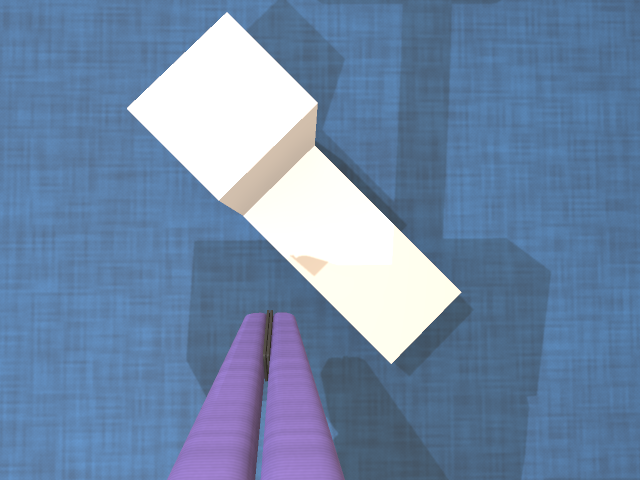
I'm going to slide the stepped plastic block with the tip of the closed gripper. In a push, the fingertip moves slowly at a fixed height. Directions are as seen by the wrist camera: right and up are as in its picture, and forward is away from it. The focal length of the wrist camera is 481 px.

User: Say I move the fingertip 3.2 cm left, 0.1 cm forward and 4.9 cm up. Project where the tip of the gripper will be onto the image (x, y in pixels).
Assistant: (152, 144)

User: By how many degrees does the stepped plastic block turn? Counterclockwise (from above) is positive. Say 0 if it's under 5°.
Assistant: 0

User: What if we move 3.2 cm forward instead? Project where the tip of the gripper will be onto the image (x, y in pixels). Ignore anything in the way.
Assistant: (280, 306)
